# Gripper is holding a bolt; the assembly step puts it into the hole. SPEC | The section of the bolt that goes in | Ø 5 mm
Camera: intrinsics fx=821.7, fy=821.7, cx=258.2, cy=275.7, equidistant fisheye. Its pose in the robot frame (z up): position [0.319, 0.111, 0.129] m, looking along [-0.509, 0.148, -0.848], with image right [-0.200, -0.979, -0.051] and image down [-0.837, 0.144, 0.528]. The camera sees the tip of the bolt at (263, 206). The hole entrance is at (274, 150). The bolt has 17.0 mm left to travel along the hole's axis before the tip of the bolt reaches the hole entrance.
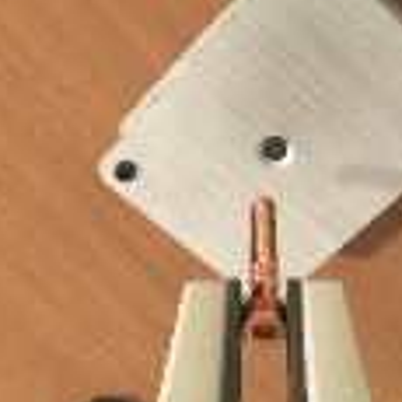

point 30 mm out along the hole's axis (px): (269, 217)
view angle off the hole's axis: 23°
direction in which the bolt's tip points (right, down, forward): [0.00, -0.61, 0.79]
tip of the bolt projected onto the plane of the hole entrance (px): (267, 170)

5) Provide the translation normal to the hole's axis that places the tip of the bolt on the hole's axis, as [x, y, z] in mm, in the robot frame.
[4.1, -2.5, 0.0]

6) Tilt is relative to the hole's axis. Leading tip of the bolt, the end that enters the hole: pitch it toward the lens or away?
Away

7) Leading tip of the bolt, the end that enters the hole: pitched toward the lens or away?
Toward the lens

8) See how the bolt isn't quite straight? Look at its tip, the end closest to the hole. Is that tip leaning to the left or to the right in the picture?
Left

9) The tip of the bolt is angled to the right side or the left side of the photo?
It is angled to the left side.

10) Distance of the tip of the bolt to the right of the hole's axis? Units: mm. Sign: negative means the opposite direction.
-1.3

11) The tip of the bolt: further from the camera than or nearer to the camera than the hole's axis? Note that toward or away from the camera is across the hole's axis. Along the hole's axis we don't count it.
further

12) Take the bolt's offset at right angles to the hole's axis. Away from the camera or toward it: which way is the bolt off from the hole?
away

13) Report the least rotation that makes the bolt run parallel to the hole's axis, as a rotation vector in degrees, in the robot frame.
[-2, 6, 0]
